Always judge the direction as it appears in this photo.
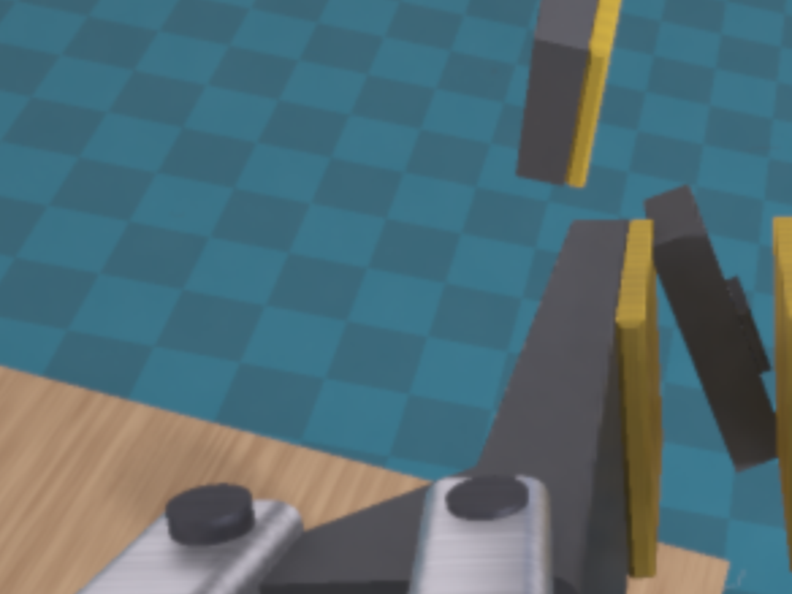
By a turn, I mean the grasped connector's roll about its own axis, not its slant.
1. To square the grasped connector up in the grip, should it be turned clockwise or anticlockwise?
Clockwise

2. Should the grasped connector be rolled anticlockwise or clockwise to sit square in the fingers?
Clockwise
